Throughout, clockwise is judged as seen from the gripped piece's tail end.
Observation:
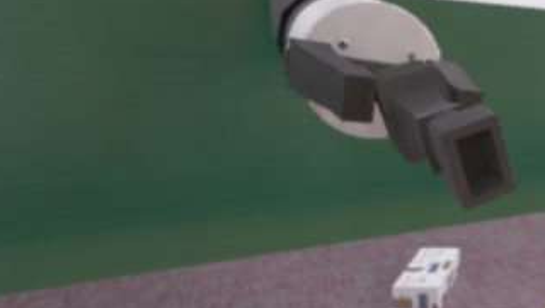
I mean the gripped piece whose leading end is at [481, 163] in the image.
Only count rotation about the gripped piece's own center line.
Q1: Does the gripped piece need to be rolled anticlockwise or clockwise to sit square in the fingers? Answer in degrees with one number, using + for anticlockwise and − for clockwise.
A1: 25

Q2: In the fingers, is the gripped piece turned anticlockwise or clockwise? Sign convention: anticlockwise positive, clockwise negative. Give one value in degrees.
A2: -25
